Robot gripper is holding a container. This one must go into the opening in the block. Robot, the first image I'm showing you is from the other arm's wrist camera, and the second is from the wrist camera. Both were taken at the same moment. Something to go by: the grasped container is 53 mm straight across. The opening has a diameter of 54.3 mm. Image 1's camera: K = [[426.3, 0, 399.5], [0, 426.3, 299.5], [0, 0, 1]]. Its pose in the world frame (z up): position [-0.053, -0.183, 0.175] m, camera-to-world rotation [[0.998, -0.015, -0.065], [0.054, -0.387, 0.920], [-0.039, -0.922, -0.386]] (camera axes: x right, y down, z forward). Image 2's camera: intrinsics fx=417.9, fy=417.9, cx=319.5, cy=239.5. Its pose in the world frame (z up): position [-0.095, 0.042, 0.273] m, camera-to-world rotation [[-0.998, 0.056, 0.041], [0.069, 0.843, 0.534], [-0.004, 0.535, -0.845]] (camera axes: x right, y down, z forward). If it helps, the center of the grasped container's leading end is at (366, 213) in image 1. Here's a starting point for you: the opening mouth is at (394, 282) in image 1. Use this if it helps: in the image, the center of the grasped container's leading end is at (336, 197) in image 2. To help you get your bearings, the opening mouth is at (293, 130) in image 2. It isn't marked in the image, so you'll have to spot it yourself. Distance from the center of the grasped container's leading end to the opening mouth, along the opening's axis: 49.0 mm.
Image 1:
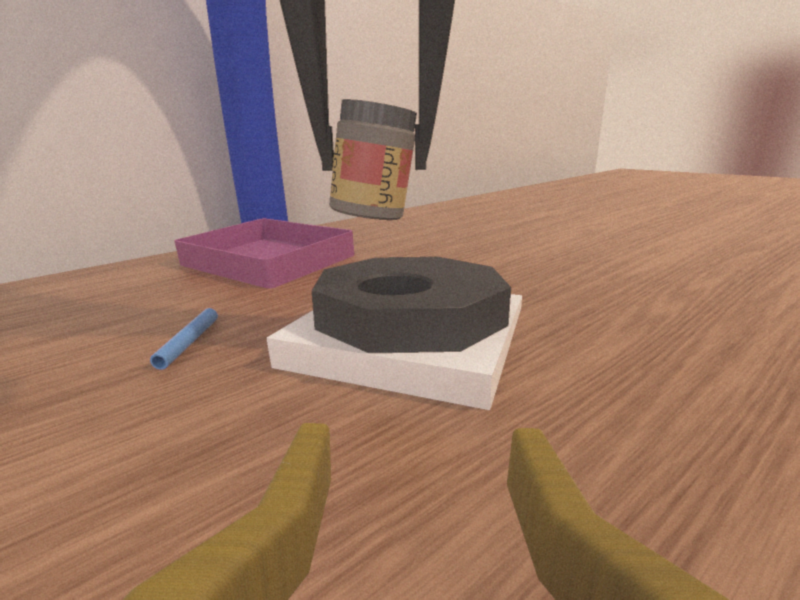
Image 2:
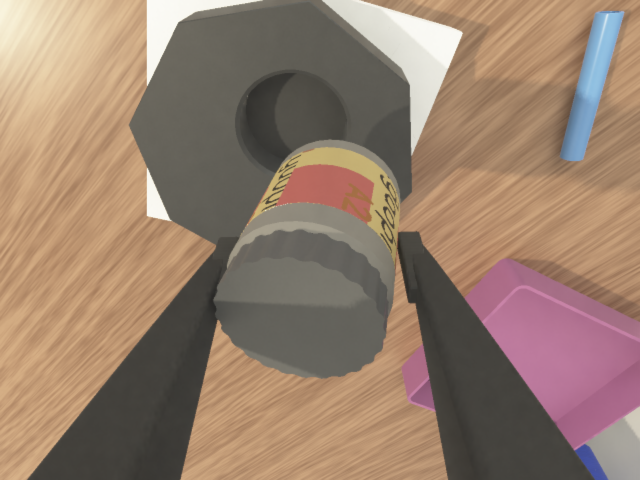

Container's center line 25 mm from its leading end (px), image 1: (370, 177)
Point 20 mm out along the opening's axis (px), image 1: (394, 255)
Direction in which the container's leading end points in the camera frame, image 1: [-0.15, 0.93, 0.32]
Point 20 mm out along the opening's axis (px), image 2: (290, 147)
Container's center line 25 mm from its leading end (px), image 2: (325, 232)
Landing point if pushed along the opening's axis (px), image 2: (335, 148)
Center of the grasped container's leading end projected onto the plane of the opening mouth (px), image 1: (368, 278)
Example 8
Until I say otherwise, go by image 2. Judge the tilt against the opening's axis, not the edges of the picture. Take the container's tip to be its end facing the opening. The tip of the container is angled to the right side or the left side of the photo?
It is angled to the right side.
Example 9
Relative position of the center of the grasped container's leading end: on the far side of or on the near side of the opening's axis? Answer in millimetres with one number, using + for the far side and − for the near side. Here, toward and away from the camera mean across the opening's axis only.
7
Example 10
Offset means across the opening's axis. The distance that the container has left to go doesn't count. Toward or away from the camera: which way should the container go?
Toward the camera
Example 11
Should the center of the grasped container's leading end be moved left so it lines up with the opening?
Yes
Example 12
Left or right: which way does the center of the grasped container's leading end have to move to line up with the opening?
Left
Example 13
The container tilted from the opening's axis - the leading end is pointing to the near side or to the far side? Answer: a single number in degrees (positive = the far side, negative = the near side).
-2
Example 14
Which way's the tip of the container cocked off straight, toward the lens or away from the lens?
Toward
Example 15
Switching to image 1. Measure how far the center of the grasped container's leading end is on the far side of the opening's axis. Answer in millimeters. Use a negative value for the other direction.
13
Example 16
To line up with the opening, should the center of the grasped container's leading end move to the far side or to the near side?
Near side
